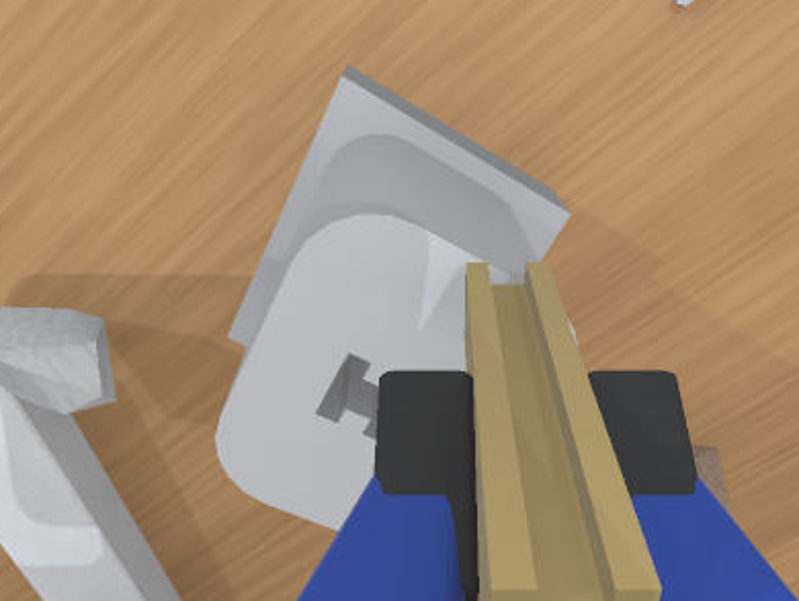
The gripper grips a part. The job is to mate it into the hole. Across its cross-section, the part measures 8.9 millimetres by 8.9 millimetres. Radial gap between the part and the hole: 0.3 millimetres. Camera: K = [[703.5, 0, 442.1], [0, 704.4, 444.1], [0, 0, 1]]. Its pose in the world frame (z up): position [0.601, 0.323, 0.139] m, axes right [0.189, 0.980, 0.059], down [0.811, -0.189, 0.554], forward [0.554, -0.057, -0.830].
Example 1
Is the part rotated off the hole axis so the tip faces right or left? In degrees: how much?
3° right

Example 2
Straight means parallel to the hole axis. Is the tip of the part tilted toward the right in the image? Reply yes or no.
yes
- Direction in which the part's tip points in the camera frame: [0.00, -0.57, 0.82]

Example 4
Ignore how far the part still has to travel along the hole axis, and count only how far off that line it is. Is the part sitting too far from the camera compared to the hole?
No

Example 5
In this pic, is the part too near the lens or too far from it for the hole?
Too near
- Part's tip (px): (504, 301)
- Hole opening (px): (366, 399)
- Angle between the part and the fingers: 24°

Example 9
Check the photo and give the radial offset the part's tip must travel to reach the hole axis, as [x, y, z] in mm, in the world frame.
[10.1, -18.6, 0.0]
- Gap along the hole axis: 0.0021 m

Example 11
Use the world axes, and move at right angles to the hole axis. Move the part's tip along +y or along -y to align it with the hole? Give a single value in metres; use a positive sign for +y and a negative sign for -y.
-0.0186

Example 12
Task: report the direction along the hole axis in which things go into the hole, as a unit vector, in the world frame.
[0.00, 0.00, -1.00]
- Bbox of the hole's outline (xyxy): [317, 355, 417, 440]

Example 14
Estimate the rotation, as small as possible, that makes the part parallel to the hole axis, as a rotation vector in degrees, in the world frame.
[-3, 0, 0]
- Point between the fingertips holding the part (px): (524, 393)

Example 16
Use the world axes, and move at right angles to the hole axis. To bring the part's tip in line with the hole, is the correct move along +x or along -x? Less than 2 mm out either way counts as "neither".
+x

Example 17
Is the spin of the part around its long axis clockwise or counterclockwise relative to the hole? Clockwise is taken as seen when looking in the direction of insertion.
Counterclockwise

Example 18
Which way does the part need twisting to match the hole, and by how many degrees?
Clockwise, 30°

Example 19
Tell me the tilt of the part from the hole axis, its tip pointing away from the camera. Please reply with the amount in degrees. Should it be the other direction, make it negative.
0
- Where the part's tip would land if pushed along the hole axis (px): (502, 294)
